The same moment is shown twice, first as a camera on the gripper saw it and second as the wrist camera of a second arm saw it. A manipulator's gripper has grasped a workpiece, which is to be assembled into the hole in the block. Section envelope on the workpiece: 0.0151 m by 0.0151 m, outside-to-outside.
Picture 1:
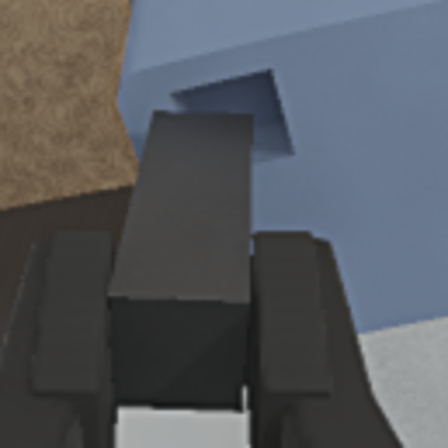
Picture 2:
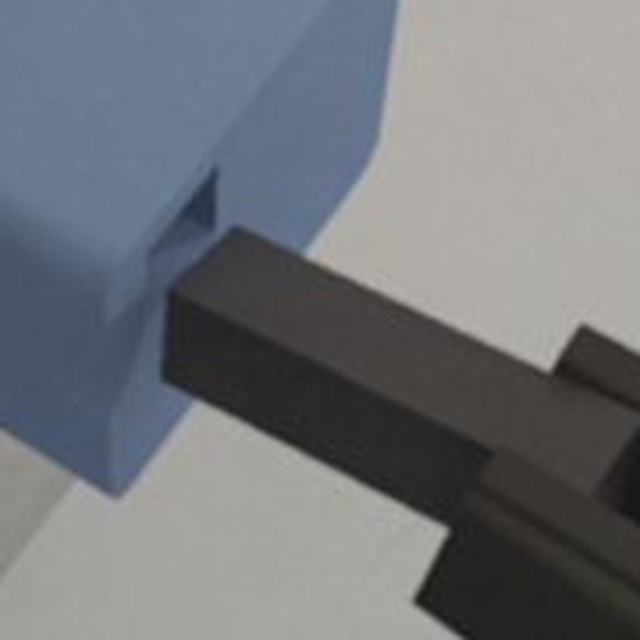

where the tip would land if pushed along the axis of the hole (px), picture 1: x=202, y=138
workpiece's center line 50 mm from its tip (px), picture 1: x=181, y=331

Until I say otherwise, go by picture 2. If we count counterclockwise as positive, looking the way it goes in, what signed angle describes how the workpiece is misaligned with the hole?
-16°

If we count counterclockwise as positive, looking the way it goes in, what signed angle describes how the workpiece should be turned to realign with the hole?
16°
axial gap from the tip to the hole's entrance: 5.8 mm
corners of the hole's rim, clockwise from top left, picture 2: x=218, y=161, x=215, y=232, x=145, y=322, x=145, y=254
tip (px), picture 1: x=202, y=156

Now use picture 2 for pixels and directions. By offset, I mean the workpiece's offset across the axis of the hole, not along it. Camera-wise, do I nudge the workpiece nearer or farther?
farther
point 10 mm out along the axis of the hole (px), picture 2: x=249, y=281

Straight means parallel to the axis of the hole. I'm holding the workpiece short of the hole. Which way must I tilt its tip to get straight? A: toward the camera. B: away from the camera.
A

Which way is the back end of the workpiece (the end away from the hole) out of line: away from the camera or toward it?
Toward it
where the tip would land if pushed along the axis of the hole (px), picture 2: x=157, y=278
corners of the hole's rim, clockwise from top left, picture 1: x=170, y=92, x=271, y=68, x=295, y=155, x=198, y=176
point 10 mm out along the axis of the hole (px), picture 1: x=234, y=156
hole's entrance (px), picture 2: x=181, y=242

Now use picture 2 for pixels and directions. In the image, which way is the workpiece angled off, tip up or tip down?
Tip down
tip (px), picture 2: x=197, y=301
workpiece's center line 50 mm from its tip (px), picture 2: x=564, y=483
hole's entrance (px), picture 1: x=233, y=124

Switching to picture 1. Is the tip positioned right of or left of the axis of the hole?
left

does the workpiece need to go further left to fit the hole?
no
